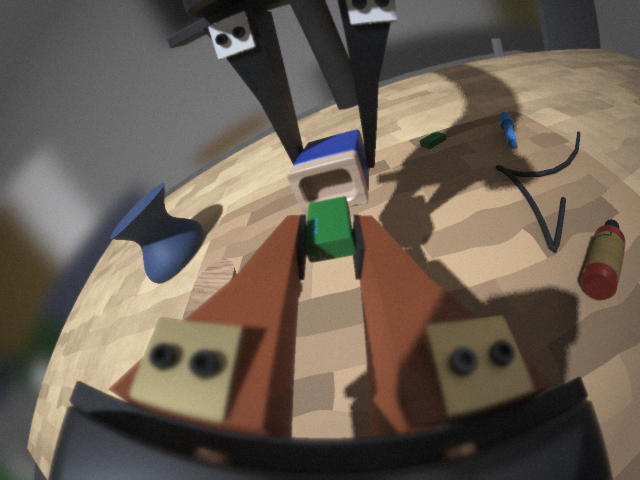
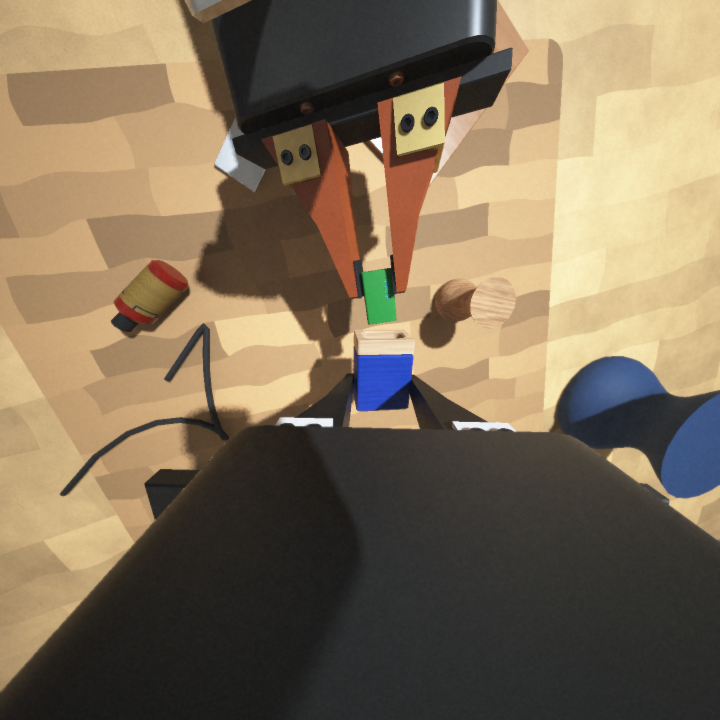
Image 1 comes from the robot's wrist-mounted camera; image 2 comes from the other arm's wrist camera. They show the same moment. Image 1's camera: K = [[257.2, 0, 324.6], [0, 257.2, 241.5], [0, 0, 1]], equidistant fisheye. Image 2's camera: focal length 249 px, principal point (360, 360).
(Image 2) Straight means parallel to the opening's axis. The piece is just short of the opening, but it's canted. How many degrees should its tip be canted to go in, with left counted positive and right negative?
+9°

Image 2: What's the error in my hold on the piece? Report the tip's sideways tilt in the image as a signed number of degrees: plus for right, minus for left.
9°

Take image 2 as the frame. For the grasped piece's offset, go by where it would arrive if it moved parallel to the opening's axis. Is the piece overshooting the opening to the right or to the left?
left

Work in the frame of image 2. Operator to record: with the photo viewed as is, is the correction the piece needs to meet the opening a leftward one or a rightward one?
Rightward

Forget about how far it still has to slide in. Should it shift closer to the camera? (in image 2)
Yes

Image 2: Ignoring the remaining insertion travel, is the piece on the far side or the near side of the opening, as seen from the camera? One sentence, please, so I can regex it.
It is on the far side.

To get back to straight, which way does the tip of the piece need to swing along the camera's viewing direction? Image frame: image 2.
Toward the camera
